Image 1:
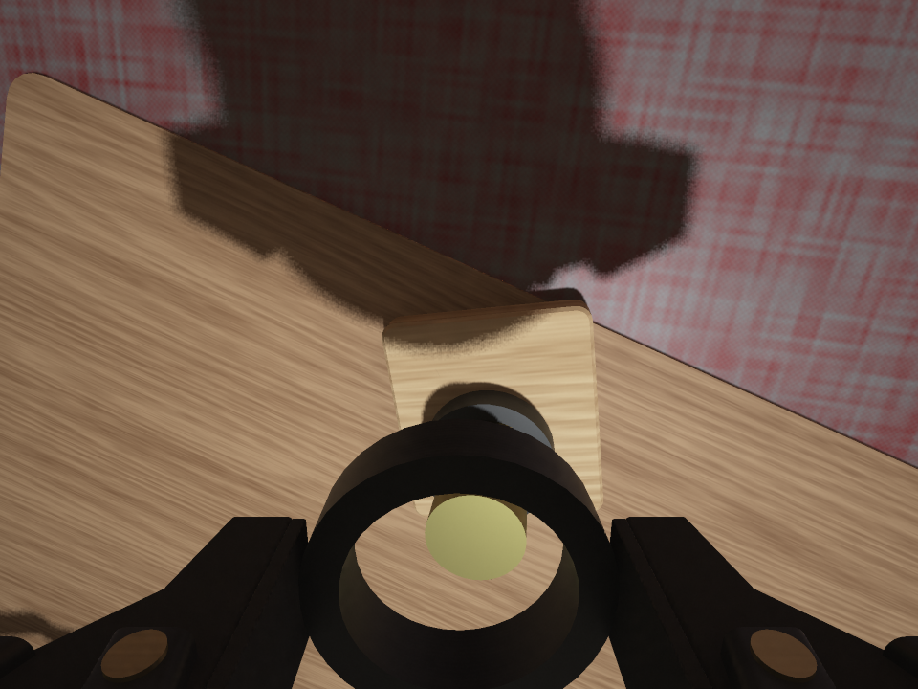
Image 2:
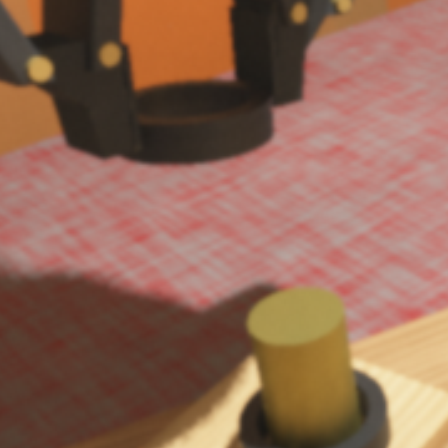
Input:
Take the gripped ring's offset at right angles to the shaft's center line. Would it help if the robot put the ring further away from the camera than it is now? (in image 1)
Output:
Yes

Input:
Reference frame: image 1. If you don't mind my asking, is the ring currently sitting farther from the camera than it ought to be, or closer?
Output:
closer

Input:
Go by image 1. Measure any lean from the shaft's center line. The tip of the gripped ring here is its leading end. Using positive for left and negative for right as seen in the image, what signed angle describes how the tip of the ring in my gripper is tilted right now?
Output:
7°

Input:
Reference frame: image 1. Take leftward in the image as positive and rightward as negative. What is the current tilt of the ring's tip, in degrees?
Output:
7°

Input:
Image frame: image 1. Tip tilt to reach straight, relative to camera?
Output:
4° toward the camera.
